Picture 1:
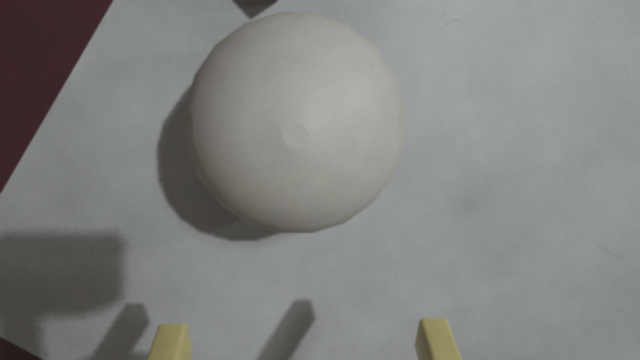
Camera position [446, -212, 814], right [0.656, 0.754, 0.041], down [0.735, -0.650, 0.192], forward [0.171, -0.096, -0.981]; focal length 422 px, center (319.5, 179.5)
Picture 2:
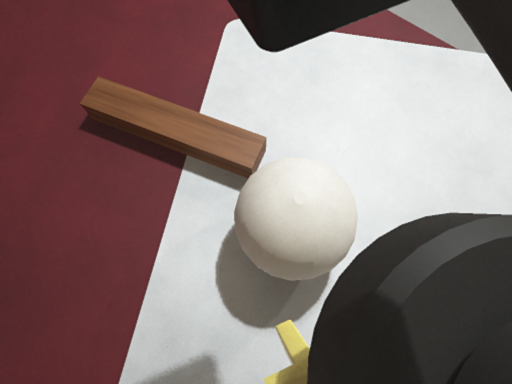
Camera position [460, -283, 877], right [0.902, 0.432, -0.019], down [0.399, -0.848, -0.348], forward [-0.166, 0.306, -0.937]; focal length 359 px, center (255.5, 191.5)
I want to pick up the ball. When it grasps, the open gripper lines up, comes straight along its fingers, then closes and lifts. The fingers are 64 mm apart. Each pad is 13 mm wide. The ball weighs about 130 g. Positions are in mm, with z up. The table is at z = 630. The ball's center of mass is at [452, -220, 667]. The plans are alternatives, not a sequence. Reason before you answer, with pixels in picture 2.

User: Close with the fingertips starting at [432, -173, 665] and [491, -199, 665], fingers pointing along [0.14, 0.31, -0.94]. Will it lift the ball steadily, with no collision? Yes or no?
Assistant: Open fingertips: [295, 145] and [366, 216]
Their height above the table: 35 mm
Way in: clear.
The fingers overlap it by 39 mm from their tips.
They meet a corner or a slope.
That's too steep for friction to hold.
Answer: No

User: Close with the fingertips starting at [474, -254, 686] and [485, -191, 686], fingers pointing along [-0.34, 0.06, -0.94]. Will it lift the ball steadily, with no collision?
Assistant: Open fingertips: [310, 283] and [371, 189]
Their height above the table: 56 mm
Way in: clear.
The fingers overlap it by 7 mm from their tips.
They meet a corner or a slope.
That's too steep for friction to hold.
Answer: No
